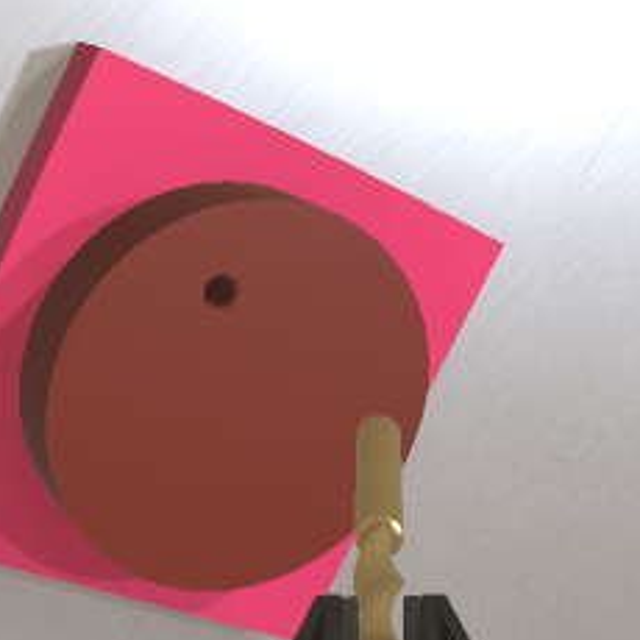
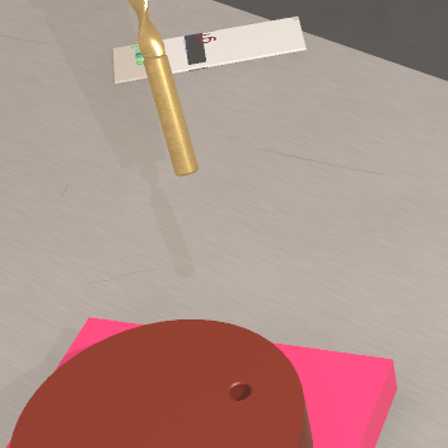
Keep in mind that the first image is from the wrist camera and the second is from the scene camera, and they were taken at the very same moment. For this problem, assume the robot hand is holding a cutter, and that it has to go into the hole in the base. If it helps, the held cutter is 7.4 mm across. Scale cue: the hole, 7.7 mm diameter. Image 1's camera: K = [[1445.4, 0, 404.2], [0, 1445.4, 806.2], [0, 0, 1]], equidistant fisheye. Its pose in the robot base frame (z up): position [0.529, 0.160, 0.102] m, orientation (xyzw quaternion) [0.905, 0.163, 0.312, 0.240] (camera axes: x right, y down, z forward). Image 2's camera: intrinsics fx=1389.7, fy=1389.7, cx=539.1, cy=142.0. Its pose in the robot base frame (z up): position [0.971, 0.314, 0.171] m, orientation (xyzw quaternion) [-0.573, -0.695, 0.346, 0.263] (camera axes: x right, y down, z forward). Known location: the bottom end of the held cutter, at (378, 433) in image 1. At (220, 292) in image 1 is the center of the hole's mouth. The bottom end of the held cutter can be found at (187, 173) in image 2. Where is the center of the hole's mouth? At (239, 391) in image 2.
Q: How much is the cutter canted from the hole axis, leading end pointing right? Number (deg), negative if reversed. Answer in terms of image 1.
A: 28
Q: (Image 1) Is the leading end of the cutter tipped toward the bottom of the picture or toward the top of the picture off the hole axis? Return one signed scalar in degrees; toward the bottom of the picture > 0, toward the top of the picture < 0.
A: -2
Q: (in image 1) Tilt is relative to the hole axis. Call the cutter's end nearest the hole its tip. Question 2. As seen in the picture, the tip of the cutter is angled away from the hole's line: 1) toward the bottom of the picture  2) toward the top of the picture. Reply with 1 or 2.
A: 2
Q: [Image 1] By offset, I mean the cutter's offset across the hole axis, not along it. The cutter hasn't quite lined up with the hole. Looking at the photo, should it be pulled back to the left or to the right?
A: It should be pulled back to the right.
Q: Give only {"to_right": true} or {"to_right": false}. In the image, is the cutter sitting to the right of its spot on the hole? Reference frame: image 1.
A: {"to_right": false}
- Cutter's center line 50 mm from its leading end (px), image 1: (379, 583)
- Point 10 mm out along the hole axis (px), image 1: (238, 304)
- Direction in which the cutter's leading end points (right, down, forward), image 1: [-0.02, -0.64, 0.76]
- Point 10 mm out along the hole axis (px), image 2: (234, 371)
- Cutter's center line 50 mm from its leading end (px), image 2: (143, 16)
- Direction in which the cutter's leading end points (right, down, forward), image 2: [0.22, 0.95, 0.21]
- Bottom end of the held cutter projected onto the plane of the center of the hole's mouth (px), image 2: (236, 373)
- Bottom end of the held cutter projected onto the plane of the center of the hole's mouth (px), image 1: (184, 298)
